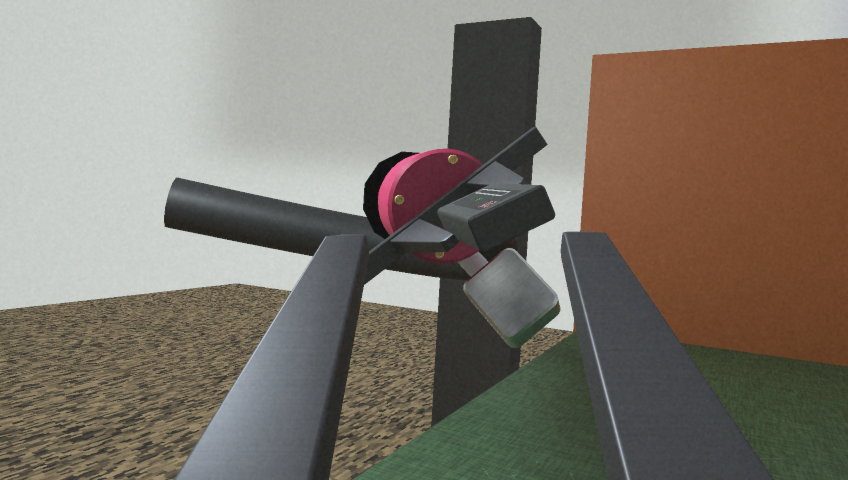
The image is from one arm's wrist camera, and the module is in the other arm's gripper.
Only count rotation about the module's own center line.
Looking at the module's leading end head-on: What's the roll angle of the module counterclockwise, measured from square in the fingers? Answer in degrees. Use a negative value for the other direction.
-12.3
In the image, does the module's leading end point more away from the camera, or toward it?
Toward
